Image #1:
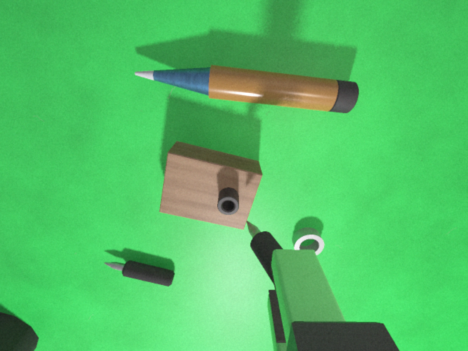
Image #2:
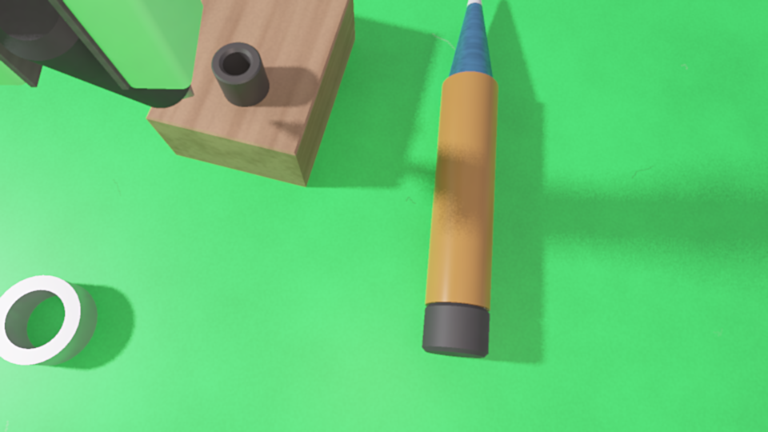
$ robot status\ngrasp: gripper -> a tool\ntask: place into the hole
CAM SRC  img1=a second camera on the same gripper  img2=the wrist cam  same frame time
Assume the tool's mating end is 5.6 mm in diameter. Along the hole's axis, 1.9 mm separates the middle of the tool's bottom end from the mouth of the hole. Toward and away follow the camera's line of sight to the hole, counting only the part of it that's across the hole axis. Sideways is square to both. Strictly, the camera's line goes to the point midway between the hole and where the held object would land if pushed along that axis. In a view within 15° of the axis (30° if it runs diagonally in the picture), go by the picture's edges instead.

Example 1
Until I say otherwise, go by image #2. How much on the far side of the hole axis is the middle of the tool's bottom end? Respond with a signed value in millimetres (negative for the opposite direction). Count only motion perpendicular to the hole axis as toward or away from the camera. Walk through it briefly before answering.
Image #2: leading end at [192, 94], hole at [235, 61]
Image #1: leading end at [247, 221], hole at [228, 206]
Let g be the gap along the axis, d the offset away from image #2's camera, and s the offset to the right in image #2
s ≈ -12.9 mm
In image #2 it looks -3.8 mm out along the axis: 0.62 g + 0.79 d + 0.06 s = -3.8
In image #1 it looks 11.1 mm across the axis (right is positive): -0.86 d - 0.51 s = 11.1
Solving: g = 1.8 mm, d = -5.3 mm
Final answer: -5.3
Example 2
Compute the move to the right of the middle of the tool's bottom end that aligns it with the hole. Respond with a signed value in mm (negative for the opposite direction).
12.9
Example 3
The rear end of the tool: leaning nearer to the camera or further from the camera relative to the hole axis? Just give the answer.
nearer
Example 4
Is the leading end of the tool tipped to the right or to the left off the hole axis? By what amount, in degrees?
right, 11°
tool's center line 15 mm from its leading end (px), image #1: [258, 237]
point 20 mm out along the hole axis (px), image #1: [227, 228]
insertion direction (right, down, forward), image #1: [0.00, -0.42, 0.91]
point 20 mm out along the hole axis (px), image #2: [212, 4]
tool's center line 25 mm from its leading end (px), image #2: [143, 68]
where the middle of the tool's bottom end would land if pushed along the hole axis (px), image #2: [195, 99]
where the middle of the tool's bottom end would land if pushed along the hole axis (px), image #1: [246, 219]
